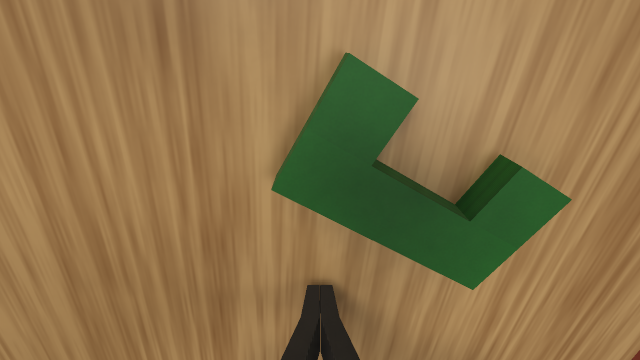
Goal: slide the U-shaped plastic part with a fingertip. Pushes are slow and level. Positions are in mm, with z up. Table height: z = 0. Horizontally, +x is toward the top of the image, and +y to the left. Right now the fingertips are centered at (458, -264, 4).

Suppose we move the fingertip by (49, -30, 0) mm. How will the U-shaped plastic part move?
It slides along with almost no turn.
